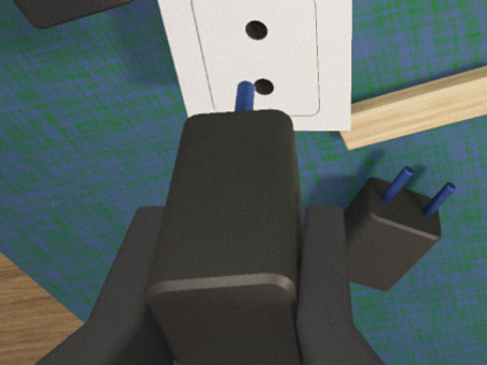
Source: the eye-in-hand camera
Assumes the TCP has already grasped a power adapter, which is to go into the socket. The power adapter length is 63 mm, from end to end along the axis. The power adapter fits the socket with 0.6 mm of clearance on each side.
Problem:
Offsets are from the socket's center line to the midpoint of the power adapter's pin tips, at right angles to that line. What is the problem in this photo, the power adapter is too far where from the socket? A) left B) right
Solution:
B

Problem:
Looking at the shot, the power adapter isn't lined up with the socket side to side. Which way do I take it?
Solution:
Left

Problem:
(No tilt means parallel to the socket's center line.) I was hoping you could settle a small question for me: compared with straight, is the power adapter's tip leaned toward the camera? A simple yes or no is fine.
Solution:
No

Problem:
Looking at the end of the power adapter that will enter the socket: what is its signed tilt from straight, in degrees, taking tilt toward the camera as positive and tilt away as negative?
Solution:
-3°

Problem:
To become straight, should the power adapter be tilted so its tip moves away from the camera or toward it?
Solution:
It should be tilted so its tip moves toward the camera.

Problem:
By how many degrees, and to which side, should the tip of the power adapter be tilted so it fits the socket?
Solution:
4° to the right

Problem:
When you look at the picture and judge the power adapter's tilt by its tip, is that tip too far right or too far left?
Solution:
The tip is too far left.
